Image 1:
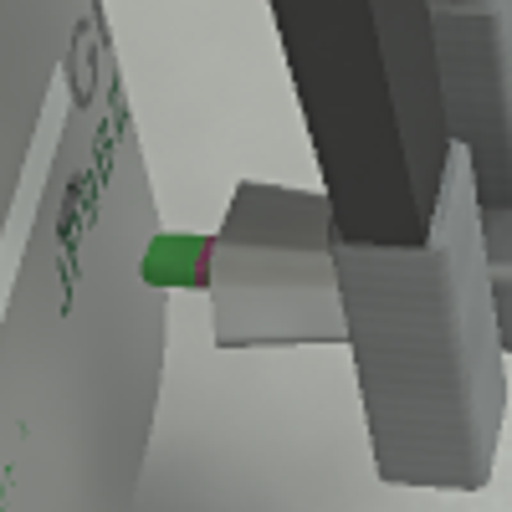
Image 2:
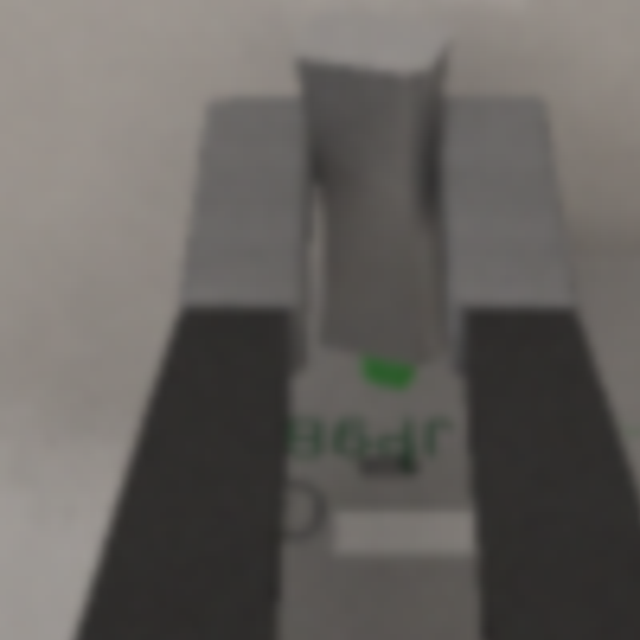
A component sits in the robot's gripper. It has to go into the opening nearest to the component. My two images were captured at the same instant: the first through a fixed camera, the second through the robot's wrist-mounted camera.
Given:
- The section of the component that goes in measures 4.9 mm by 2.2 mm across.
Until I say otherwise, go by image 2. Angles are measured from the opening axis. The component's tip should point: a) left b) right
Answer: a
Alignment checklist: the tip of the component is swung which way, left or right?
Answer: right
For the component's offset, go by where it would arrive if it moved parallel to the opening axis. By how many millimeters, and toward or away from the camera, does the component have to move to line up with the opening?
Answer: 6 mm toward the camera.
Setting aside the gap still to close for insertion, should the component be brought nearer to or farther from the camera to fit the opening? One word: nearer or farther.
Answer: nearer
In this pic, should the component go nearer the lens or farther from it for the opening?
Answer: Nearer
